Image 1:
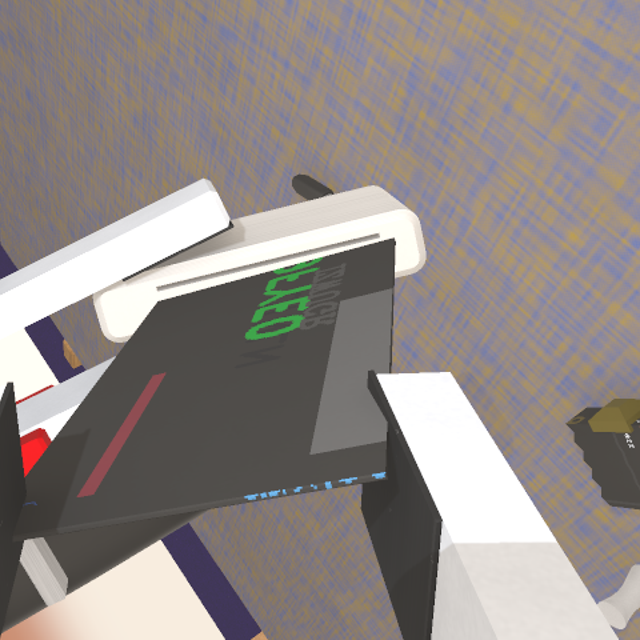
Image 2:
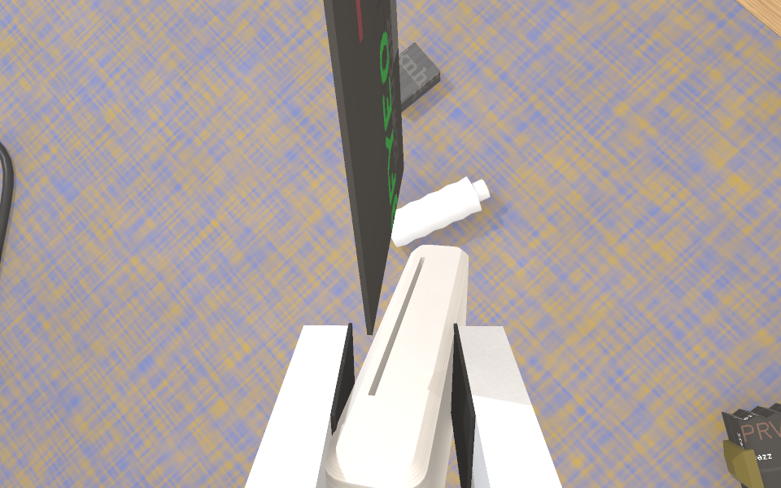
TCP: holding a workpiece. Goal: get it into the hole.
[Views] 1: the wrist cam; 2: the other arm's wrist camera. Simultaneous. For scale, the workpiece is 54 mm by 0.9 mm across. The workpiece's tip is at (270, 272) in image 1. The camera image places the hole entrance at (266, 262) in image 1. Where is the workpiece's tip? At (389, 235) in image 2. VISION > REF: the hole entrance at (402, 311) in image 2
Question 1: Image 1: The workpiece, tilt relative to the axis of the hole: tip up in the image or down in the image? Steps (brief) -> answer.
Tip at (270, 272)
50 mm back along its center line: (223, 377)
If it were straight, that would be at (296, 357)
The difference has a component of 24.6 px down in the image
At about 5.95 px/mm, that's 24.6 / 5.95 = 4.1 mm
Its rear end leans asin(4.1 / 50) = 5° that way, so its tip points up in the image
So: Up

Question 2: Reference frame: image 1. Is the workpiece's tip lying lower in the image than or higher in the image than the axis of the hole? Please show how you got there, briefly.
Tip at (270, 272), hole at (266, 262)
Gap along the axis ≈ 18.2 mm
Pushed straight in, it lands at (264, 252)
Its miss has a component of 10.3 px up in the image
Scale that way ≈ 4.08 px/mm
Offset = 10.3 / 4.08 = 2.5 mm
So: Higher

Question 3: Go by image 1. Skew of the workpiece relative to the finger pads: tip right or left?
Right

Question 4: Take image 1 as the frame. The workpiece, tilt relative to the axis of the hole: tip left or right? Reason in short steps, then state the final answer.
Tip at (270, 272)
50 mm back along its center line: (223, 377)
If it were straight, that would be at (296, 357)
The difference has a component of 71.8 px left
At about 6.36 px/mm, that's 71.8 / 6.36 = 11.3 mm
Its rear end leans asin(11.3 / 50) = 13° that way, so its tip points right
So: Right

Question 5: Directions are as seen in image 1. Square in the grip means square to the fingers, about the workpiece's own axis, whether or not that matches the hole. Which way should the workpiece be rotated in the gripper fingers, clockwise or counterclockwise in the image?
Clockwise

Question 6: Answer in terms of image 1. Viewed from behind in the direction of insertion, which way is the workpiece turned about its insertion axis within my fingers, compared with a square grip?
Anticlockwise

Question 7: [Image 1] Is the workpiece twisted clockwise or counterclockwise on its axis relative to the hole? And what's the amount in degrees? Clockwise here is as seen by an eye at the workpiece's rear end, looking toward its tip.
Counterclockwise, 6 degrees

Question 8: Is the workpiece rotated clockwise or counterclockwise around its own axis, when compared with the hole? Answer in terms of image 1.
Counterclockwise
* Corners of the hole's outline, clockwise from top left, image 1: (160, 285), (374, 233), (375, 238), (161, 290)
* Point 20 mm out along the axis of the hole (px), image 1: (273, 286)
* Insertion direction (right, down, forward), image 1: [0.04, -0.23, 0.97]
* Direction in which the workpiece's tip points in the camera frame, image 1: [0.26, -0.30, 0.92]
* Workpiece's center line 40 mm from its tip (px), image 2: (374, 36)
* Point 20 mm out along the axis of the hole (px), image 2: (401, 228)
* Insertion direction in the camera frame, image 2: [0.03, 0.90, 0.43]
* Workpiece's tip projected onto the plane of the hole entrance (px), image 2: (391, 309)

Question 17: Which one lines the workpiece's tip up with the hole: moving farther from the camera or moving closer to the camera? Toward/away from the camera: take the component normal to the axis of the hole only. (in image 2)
Closer

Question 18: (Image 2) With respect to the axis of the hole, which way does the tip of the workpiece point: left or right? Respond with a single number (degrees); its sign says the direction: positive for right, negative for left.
+2

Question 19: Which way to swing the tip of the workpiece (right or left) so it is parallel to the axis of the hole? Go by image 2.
Left
